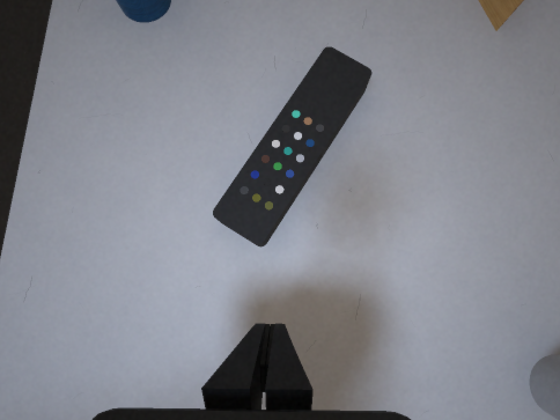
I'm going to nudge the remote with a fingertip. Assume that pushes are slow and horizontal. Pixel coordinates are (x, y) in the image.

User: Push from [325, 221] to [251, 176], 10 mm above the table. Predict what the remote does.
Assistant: It slides, and turns clockwise by about 30° (seen from above).
